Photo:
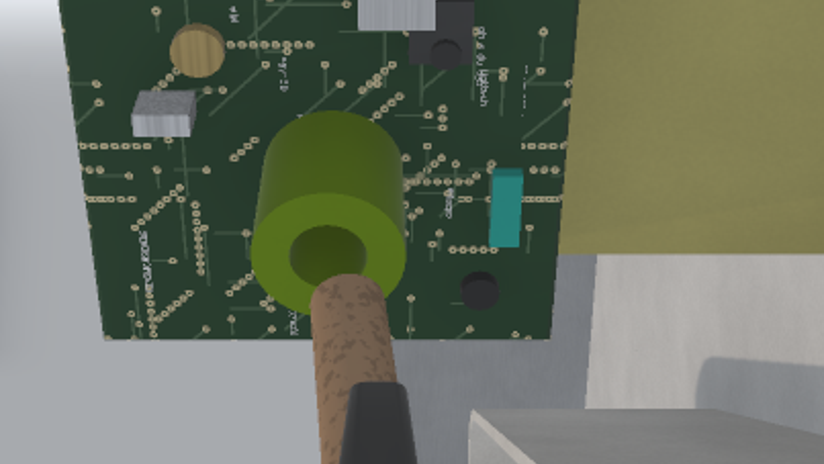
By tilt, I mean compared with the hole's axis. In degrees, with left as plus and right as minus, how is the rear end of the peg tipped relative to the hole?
-6°
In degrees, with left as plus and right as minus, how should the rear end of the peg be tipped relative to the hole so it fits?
+6°
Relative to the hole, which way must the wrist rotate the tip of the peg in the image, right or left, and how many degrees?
Right, 6 degrees
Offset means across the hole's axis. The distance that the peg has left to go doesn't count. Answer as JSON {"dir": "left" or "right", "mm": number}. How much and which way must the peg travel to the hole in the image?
{"dir": "left", "mm": 2.3}
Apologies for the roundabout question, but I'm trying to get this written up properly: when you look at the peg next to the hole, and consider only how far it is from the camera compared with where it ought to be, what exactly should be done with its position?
Move it farther from the camera
